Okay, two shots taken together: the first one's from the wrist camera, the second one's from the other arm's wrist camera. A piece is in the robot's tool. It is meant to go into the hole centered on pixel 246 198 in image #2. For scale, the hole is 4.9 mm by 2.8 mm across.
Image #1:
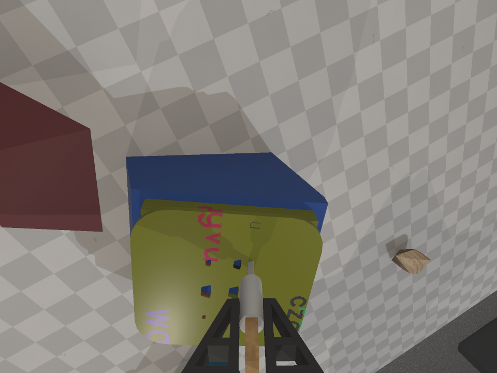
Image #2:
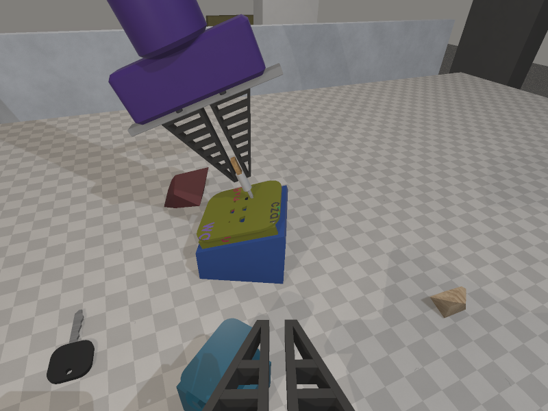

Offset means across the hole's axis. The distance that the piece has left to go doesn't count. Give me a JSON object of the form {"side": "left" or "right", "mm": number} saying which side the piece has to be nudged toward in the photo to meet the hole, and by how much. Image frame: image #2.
{"side": "left", "mm": 5.1}
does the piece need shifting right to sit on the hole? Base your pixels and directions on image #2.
no
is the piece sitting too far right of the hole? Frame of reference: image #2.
yes
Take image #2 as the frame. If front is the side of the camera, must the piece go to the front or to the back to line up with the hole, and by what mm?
To the back, 1.5 mm.
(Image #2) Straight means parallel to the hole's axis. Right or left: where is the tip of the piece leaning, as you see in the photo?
right
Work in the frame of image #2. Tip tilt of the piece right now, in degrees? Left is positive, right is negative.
-4°
